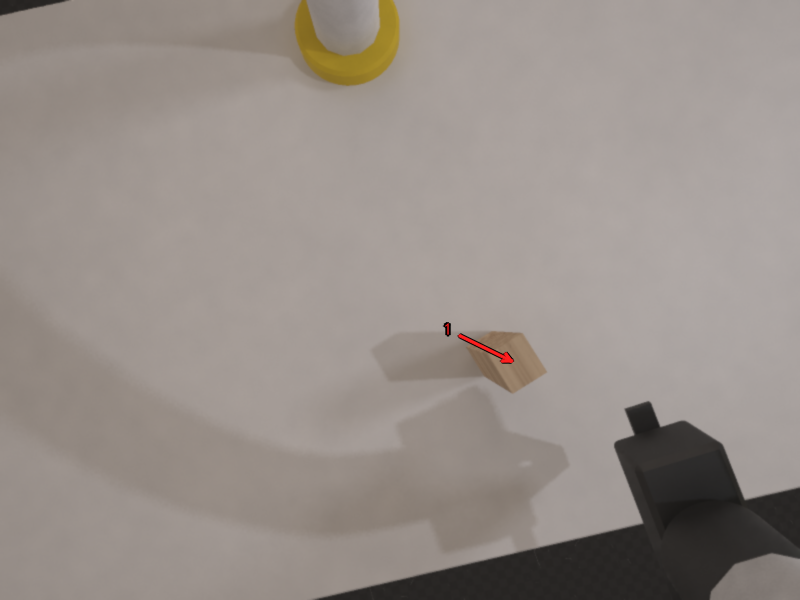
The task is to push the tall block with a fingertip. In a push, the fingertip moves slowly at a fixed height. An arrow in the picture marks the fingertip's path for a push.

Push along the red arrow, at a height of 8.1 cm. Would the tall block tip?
Yes
